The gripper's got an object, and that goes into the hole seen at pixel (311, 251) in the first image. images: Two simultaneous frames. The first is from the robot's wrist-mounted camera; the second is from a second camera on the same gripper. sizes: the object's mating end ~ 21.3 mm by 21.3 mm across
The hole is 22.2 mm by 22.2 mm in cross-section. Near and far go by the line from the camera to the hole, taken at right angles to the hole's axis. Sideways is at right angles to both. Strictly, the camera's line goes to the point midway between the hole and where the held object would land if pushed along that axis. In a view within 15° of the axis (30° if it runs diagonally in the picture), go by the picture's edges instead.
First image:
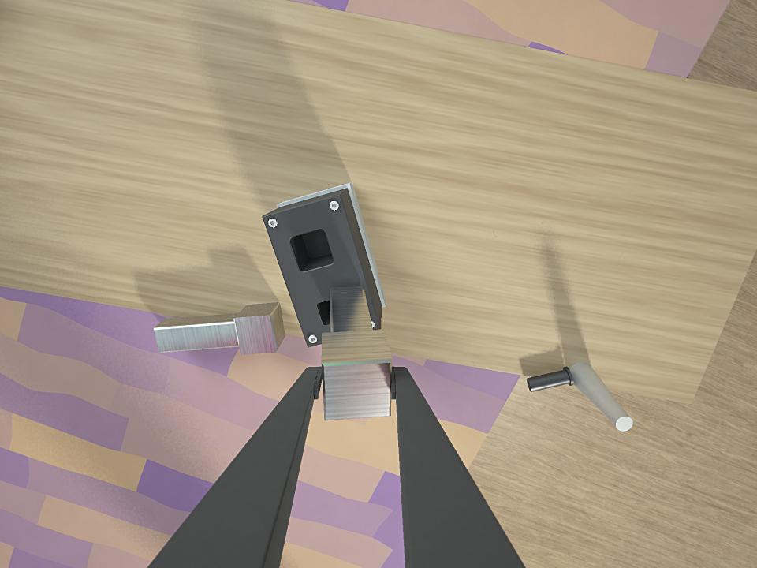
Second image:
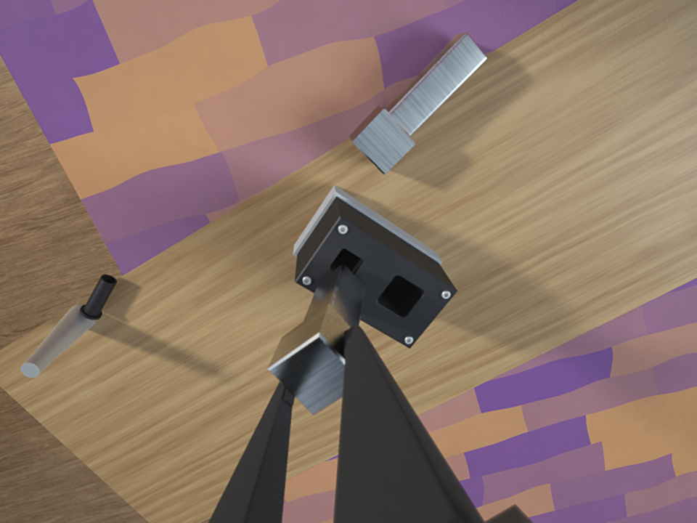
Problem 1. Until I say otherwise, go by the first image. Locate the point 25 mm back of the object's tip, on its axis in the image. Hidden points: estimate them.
(349, 320)
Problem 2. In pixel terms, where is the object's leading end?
(347, 302)
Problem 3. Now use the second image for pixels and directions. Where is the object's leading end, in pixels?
(341, 285)
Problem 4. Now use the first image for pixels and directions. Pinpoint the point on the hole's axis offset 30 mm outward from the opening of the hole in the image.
(302, 262)
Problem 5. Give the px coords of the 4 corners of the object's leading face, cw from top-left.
(330, 288), (363, 286), (363, 316), (331, 317)
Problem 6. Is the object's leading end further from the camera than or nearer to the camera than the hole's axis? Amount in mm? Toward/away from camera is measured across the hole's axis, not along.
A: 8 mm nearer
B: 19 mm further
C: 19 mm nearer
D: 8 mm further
B
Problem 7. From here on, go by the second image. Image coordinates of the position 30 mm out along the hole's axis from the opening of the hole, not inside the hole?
(409, 320)
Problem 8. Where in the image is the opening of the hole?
(400, 297)
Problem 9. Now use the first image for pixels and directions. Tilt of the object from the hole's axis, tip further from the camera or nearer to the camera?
nearer
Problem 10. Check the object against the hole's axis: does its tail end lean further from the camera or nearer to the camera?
further
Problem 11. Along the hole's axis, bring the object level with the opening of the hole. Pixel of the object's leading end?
(347, 300)
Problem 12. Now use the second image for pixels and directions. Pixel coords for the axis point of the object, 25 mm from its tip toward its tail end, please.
(336, 304)
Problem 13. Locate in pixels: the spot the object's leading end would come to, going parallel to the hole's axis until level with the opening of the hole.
(341, 283)
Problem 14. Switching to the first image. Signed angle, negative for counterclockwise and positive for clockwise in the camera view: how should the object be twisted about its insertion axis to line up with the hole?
-16°
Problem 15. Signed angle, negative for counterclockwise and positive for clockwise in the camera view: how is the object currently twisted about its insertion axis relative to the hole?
16°
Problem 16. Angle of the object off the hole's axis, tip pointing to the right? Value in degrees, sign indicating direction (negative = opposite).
-10
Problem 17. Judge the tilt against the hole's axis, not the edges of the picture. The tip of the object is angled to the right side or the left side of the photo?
It is angled to the left side.
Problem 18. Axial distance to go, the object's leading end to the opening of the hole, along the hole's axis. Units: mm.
4 mm
